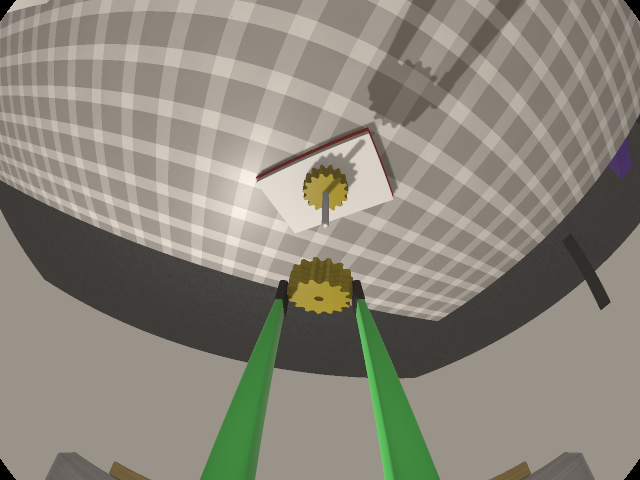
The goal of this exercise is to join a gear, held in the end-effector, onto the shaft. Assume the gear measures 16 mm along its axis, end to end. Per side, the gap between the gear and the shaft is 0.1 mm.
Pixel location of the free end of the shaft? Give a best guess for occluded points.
(325, 225)

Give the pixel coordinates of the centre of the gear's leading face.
(321, 276)

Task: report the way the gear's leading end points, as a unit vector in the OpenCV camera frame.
[0.11, -0.72, 0.69]

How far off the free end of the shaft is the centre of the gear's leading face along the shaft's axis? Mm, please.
40 mm

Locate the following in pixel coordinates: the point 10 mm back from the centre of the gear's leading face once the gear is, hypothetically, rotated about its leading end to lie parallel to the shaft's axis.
(321, 290)

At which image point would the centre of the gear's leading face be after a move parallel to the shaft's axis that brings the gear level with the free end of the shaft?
(322, 232)

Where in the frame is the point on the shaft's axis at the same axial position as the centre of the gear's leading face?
(324, 270)

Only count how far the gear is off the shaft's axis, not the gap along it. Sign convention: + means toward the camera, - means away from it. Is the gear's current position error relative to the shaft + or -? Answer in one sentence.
The error is -.

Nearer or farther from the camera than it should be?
farther
